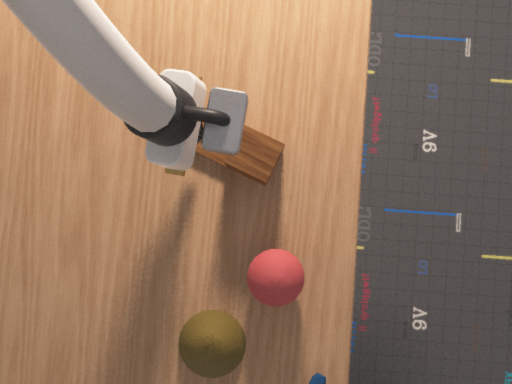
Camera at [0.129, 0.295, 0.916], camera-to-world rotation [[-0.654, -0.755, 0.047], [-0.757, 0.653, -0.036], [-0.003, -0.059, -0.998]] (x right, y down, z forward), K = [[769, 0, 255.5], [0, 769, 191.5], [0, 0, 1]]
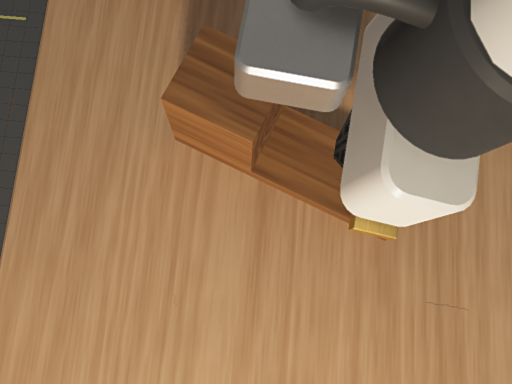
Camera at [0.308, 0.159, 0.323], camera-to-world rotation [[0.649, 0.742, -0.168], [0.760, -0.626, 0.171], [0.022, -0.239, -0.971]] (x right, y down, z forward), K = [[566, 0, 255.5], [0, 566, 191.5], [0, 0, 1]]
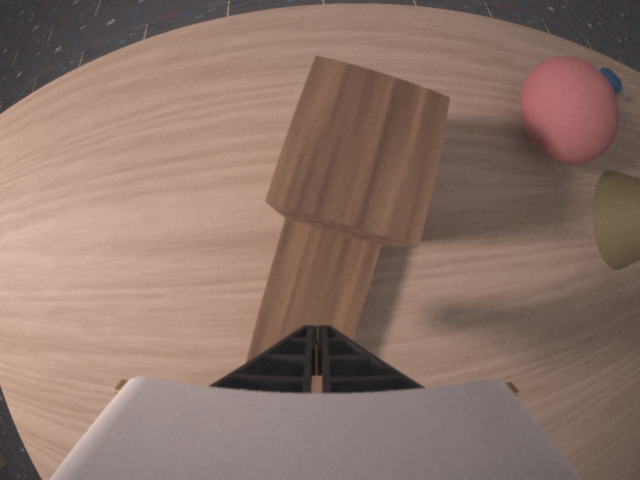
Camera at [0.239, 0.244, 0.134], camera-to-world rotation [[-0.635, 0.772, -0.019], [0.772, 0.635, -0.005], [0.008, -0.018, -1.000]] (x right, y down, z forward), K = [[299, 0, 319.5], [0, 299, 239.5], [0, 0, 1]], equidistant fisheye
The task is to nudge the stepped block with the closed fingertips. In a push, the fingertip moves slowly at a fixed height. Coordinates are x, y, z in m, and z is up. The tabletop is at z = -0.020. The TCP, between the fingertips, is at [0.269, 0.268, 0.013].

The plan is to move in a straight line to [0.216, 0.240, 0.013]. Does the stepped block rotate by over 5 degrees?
No.

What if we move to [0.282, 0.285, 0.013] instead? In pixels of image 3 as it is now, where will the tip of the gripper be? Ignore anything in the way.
[326, 382]

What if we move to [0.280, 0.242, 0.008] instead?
[254, 315]

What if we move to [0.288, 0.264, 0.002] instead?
[283, 353]

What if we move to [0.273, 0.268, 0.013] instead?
[310, 346]

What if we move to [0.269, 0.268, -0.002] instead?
[317, 328]

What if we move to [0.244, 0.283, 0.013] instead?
[381, 315]
